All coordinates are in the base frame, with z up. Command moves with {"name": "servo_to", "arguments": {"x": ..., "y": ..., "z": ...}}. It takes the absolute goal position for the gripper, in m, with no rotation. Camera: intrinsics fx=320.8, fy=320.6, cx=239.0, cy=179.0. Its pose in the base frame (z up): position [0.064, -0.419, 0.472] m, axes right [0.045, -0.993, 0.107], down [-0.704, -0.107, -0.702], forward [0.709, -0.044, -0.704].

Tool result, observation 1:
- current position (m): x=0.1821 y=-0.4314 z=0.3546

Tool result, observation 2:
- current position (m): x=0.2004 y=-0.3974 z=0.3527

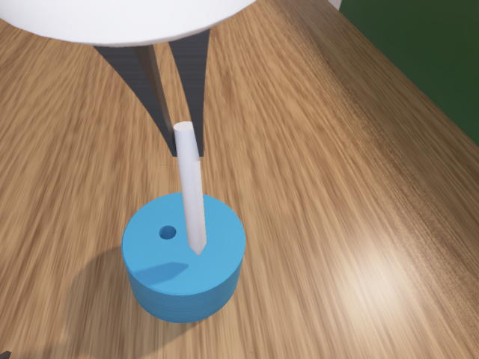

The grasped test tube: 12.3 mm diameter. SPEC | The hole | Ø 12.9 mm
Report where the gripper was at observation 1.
x=0.1821 y=-0.4314 z=0.3546
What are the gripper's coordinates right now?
x=0.2004 y=-0.3974 z=0.3527
